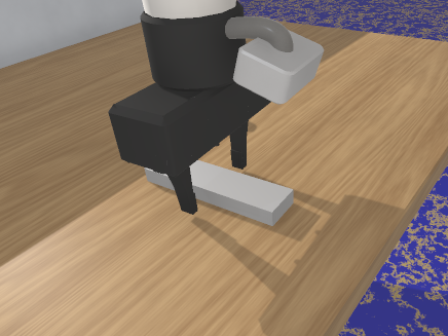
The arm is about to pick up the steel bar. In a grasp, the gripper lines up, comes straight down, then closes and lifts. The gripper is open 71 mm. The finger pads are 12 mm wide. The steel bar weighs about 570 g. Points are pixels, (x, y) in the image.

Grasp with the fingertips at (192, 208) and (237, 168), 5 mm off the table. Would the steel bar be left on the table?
No.
